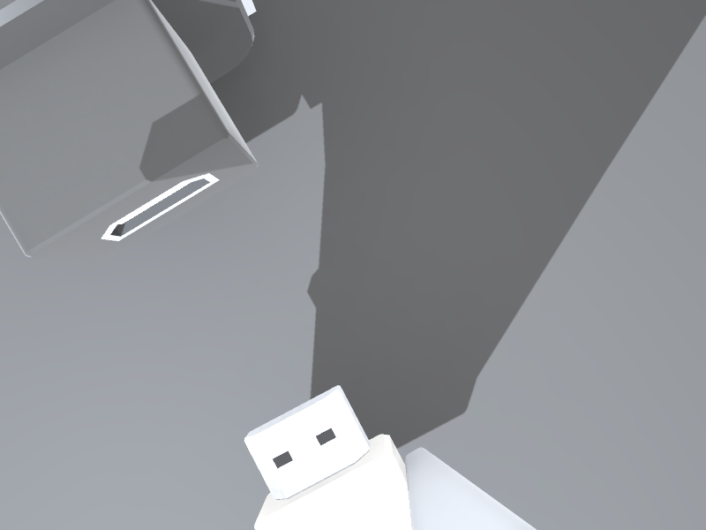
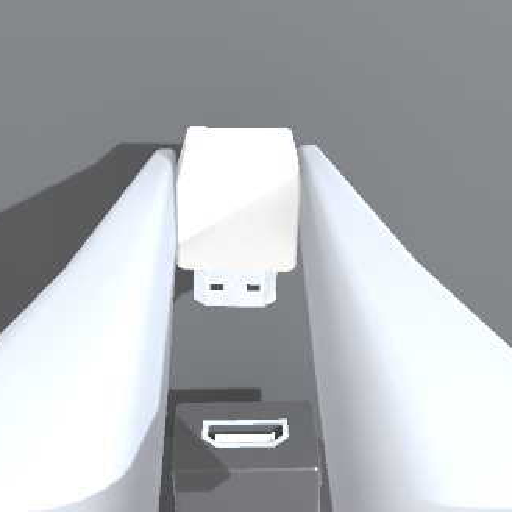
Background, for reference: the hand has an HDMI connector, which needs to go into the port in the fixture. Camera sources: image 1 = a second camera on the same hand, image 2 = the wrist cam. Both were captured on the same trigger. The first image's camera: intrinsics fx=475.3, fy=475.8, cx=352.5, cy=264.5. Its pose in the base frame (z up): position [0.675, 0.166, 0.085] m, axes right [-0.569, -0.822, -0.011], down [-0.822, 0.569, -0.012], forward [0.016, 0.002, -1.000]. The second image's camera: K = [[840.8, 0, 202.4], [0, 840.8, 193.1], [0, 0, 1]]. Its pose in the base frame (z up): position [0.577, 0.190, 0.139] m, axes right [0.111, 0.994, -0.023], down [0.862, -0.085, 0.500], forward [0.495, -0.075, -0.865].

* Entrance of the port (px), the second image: x=245, y=433
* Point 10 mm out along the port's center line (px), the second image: x=244, y=394
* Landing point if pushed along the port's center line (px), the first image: x=165, y=202
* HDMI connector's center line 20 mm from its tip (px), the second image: x=237, y=200
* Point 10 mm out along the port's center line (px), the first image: x=197, y=271
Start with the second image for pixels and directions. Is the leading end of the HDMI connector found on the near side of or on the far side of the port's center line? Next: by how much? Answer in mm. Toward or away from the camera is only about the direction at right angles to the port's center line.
0 mm
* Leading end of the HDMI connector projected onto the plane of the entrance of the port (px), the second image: x=239, y=433
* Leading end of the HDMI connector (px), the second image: x=234, y=299
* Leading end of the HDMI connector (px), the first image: x=291, y=412
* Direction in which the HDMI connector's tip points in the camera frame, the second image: [-0.01, 0.86, 0.52]
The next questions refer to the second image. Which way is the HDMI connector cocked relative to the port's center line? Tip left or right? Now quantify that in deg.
3.2° left
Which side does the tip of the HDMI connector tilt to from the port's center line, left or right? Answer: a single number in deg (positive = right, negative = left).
-3.2
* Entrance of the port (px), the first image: x=158, y=206
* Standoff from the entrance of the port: 32 mm
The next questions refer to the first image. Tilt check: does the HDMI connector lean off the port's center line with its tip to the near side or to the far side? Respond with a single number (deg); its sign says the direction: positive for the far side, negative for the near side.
0.2
